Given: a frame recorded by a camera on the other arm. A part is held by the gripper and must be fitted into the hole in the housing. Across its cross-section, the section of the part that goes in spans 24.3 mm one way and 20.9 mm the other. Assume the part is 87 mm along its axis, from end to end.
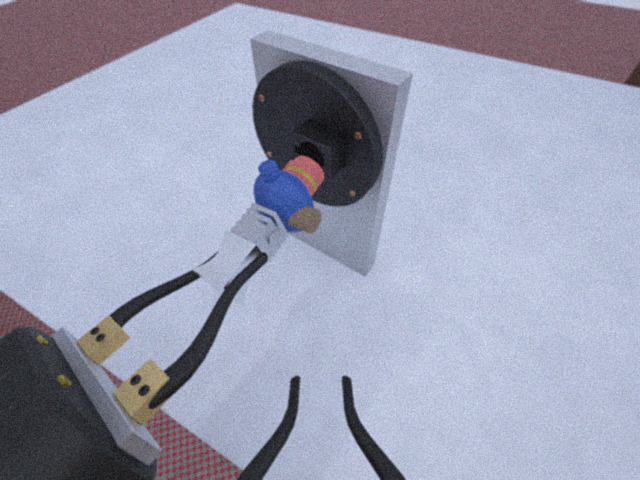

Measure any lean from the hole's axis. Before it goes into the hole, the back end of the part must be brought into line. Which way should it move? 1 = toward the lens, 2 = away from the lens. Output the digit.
1
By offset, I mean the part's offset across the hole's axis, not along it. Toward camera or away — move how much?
15 mm away from the camera.
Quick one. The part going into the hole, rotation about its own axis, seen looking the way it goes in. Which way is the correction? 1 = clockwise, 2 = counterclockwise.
1
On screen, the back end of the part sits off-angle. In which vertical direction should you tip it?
Up
